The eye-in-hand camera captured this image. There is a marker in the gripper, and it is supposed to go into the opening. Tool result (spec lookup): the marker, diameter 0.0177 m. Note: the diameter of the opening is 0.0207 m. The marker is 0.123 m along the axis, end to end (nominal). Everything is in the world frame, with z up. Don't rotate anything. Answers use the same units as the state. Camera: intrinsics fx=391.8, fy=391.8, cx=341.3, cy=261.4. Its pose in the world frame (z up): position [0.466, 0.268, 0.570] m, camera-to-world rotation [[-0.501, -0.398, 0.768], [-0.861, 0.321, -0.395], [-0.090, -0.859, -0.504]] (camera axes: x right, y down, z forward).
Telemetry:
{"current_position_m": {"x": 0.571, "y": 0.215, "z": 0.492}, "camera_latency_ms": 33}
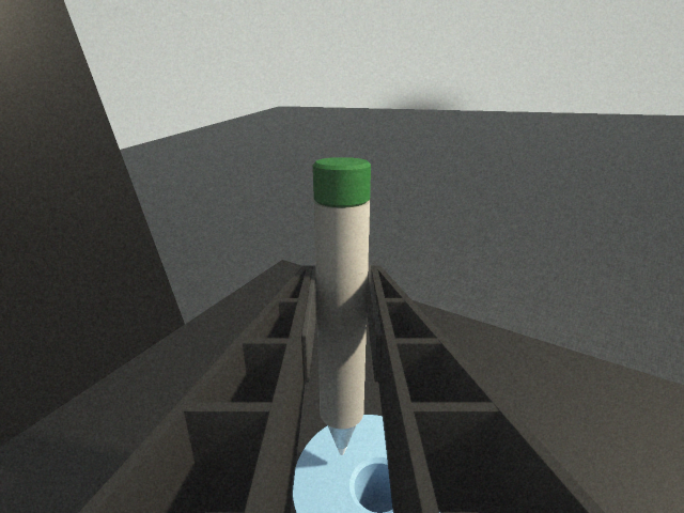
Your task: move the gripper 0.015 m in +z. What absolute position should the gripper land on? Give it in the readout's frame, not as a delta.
{"x": 0.571, "y": 0.215, "z": 0.507}
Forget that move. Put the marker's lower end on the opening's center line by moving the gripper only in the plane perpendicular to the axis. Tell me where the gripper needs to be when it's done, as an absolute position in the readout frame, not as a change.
{"x": 0.555, "y": 0.207, "z": 0.492}
